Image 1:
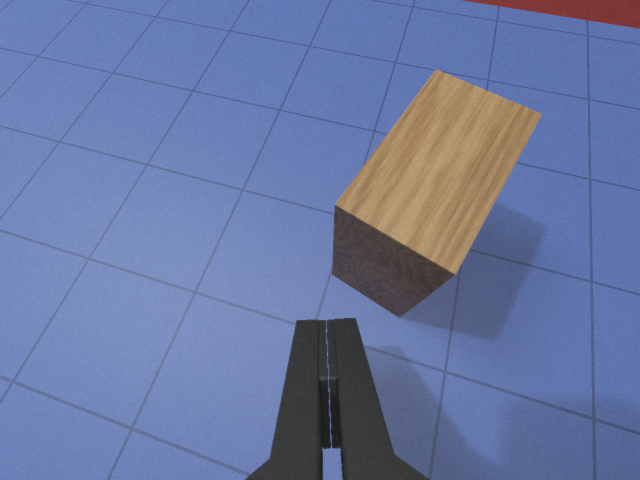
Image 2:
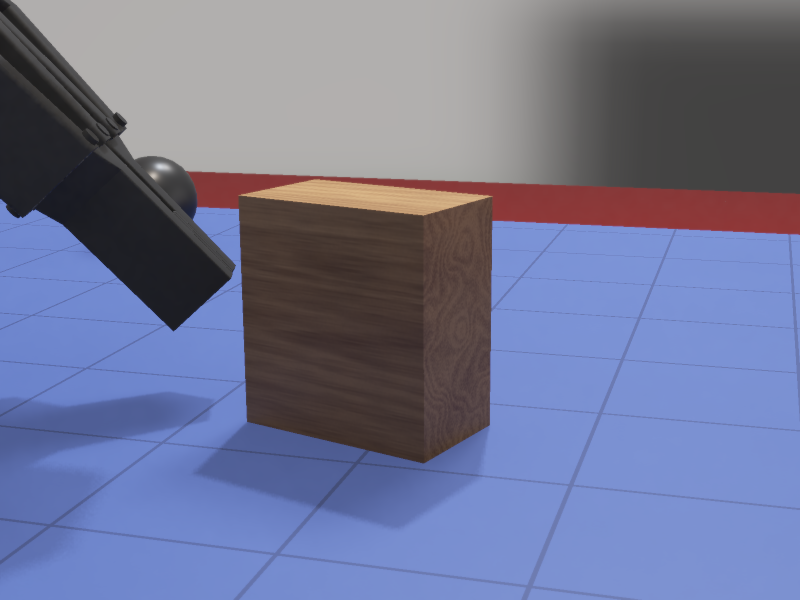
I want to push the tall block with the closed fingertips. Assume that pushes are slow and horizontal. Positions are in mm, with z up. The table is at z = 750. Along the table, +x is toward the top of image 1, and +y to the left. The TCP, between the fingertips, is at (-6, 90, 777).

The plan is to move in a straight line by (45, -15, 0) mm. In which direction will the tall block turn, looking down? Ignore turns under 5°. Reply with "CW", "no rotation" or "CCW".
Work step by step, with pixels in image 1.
The push goes from (327, 350) to (367, 218).
In image 1, it goes mostly up.
The center of mass is at (415, 211). Projected to the push's height, it's at (412, 215).
The push's line passes left of the center of mass.
Pushing up, left of the center of mass, turns it clockwise.
Answer: CW

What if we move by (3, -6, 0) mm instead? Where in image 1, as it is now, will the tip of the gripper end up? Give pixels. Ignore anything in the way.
(345, 340)
